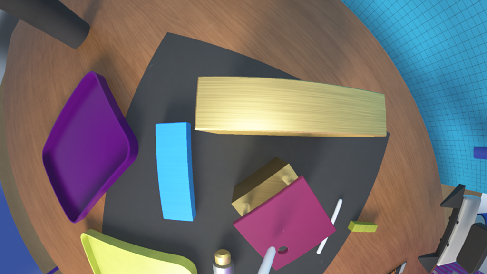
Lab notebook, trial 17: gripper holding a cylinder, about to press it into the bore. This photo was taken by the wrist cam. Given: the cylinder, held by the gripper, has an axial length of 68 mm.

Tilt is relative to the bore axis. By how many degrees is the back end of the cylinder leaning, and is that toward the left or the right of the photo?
20°, toward the left.
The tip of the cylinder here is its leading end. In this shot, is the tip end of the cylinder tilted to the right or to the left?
It's tilted to the right.
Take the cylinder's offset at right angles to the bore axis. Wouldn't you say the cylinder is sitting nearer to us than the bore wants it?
Yes
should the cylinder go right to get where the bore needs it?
yes
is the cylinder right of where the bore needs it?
no
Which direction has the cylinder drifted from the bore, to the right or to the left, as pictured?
It has drifted to the left.
